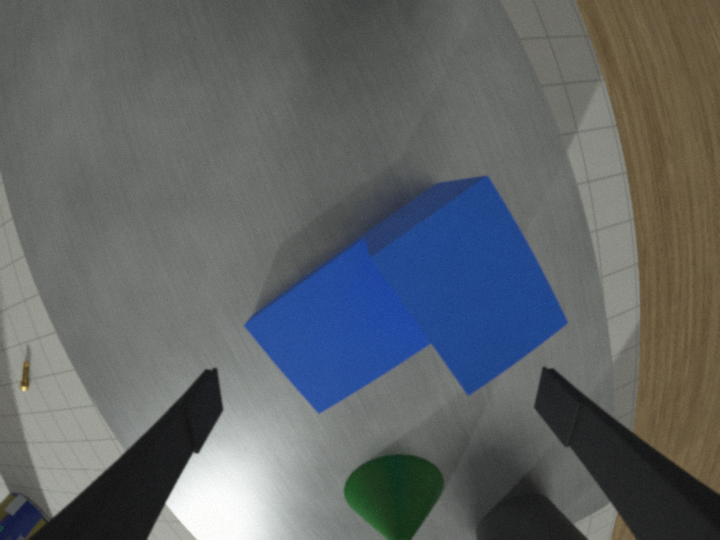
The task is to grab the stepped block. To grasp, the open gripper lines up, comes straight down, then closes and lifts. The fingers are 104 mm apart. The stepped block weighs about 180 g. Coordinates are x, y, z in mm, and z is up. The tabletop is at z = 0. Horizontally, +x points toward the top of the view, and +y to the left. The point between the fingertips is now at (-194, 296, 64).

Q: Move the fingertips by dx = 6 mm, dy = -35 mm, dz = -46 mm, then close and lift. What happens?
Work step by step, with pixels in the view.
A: Open fingertips: (335, 326) and (560, 323)
Their height above the table: 19 mm
Way in: clear.
The fingers overlap it by 46 mm from their tips.
They meet a corner or a slope.
That's too steep for friction to hold.
Answer: It slips out as the fingers close.
